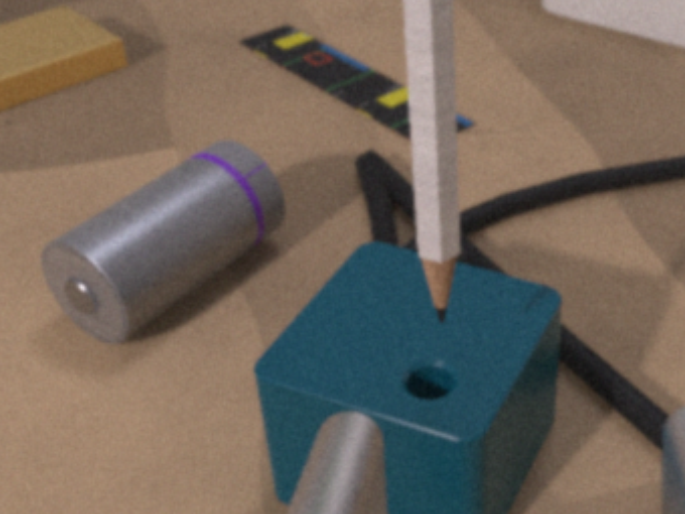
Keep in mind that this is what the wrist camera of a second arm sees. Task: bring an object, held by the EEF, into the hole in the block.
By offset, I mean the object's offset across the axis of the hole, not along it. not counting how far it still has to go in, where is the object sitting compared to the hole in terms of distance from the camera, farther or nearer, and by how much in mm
nearer, 1.3 mm
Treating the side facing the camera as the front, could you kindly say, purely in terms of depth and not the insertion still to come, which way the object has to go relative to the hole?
Toward the back
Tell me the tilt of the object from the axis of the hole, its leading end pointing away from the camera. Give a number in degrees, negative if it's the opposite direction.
2
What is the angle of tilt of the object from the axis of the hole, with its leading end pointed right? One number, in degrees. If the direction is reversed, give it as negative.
1
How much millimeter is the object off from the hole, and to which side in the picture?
2.3 mm to the right
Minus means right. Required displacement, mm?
2.3 mm
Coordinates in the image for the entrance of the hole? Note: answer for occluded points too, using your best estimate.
[430, 379]
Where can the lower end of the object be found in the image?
[441, 321]
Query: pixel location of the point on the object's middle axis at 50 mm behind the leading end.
[429, 41]
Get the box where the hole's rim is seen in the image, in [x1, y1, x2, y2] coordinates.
[406, 362, 454, 396]
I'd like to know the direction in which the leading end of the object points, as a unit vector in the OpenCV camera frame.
[-0.01, 0.79, 0.61]
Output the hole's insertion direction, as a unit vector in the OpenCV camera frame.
[-0.02, 0.81, 0.58]
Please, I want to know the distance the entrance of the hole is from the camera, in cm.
18.0 cm
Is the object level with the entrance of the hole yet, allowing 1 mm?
no
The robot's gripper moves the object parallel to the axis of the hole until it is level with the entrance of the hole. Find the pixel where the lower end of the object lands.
[443, 384]
